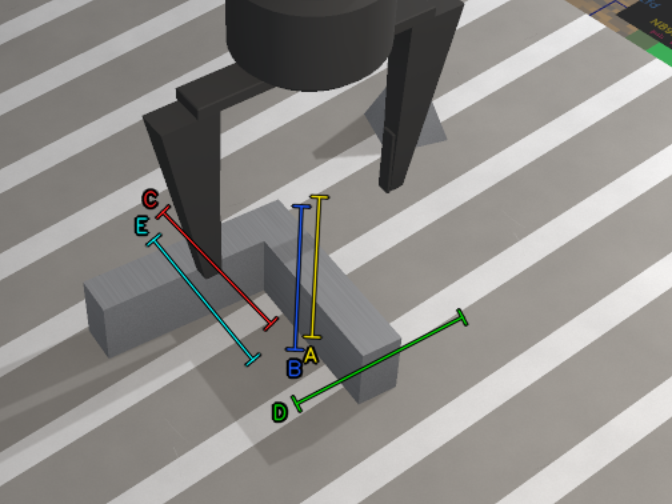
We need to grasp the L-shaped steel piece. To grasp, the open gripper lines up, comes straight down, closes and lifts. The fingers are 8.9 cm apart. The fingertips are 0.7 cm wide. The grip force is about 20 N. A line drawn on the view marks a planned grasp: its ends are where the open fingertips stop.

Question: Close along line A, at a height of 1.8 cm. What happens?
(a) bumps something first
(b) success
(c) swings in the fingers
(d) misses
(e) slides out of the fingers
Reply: c
